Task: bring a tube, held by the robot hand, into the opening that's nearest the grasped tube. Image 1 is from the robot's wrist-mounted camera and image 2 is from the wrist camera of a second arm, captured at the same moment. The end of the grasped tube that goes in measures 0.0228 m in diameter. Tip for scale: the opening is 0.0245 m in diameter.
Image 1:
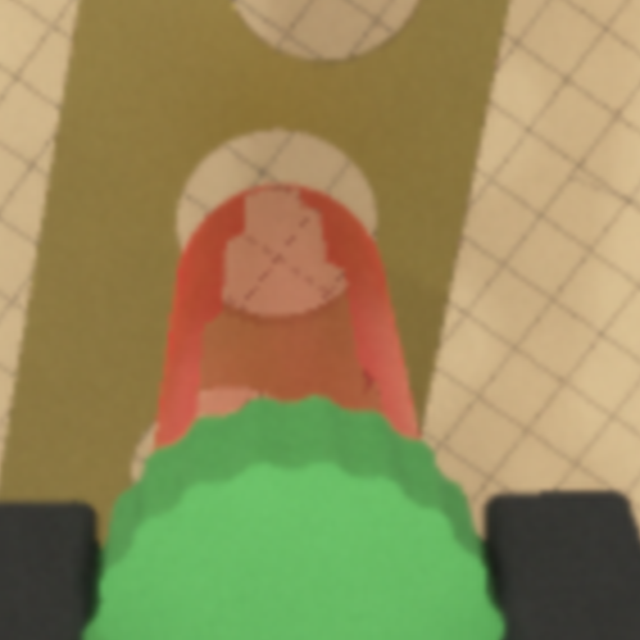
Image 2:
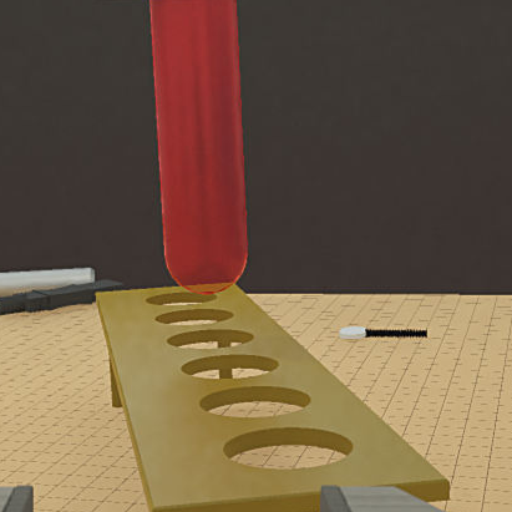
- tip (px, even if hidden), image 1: (279, 258)
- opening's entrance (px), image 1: (277, 228)
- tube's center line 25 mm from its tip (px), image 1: (282, 330)
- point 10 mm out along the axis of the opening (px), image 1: (278, 252)
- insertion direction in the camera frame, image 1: [-0.05, -0.17, 0.98]
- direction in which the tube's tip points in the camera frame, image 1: [-0.05, -0.17, 0.98]
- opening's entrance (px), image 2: (210, 338)
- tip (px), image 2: (208, 293)
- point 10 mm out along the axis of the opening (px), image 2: (208, 303)
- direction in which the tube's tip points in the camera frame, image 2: [0.06, 0.98, 0.18]
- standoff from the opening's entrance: 12.9 mm
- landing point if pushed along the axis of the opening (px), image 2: (210, 338)
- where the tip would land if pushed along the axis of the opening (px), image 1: (278, 227)

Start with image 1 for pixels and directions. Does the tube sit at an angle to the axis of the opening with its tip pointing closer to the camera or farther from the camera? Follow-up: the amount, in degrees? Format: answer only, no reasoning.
0 degrees
